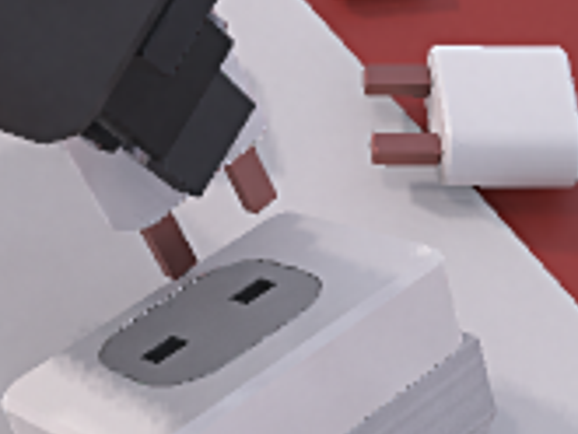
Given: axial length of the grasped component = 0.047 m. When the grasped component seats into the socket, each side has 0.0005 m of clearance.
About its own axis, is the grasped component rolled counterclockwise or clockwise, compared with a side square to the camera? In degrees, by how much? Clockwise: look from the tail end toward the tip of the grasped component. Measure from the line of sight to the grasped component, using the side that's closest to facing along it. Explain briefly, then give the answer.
Across its tip, its midline runs from [171, 280] to [273, 196]
Square to the camera, that would run from [160, 270] to [285, 204]
So it's rolled about 23° counterclockwise
So: Counterclockwise, 23°
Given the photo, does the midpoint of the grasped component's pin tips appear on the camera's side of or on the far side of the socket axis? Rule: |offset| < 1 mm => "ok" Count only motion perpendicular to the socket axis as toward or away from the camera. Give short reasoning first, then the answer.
Tip at [222, 237], socket at [209, 319]
Gap along the axis ≈ 2.4 mm
Pushed straight in, it lands at [226, 248]
Its miss has a component of 62.3 px away from the camera
Scale that way ≈ 2.23 px/mm
Offset = 62.3 / 2.23 = 27.9 mm
So: Far side
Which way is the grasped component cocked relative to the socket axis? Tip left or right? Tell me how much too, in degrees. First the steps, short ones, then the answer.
Tip at [222, 237]
10 mm back along its center line: [202, 198]
If it were straight, that would be at [207, 193]
The difference has a component of 6.9 px left
At about 5.06 px/mm, that's 6.9 / 5.06 = 1.4 mm
Its tail end leans asin(1.4 / 10) = 8° that way, so its tip points right
So: Right, 8°
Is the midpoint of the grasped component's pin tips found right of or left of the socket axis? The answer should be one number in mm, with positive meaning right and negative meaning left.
+7.6
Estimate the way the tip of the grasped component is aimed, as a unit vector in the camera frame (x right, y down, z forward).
[0.40, 0.69, 0.60]
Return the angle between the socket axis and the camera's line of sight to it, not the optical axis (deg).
63°
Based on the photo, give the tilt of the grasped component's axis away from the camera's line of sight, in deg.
61°
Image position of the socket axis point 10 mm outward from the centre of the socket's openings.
[193, 273]
